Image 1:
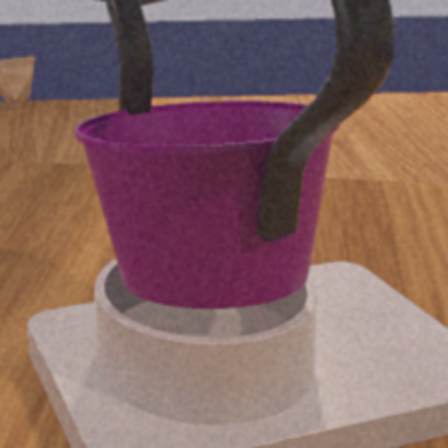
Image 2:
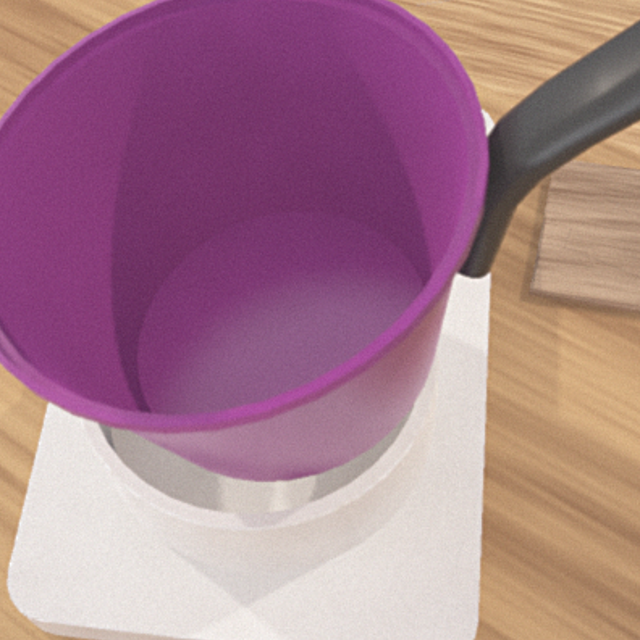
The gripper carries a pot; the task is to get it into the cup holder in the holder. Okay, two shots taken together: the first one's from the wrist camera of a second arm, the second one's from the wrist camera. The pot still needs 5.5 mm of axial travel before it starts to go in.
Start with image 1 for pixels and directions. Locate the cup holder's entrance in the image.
[204, 285]
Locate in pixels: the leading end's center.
[214, 275]
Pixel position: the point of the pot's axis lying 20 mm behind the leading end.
[210, 205]
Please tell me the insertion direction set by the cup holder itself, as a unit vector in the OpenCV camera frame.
[0.02, 0.98, 0.19]
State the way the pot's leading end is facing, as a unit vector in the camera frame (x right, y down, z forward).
[0.07, 1.00, 0.06]
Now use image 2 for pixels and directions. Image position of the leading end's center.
[280, 337]
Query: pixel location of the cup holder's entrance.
[252, 354]
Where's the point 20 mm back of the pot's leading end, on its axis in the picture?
[250, 273]
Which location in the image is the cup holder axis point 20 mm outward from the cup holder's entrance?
[238, 293]
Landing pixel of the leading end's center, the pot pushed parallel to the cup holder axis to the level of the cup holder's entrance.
[282, 353]
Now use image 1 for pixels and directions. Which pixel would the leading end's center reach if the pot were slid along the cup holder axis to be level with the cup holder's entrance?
[214, 293]
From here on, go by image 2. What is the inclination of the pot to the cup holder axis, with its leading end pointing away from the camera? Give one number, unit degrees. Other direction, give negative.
-2
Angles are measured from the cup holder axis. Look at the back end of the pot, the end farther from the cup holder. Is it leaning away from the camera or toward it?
Away
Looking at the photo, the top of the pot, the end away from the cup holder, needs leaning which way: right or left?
right
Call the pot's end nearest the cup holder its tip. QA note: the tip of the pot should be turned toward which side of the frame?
Left
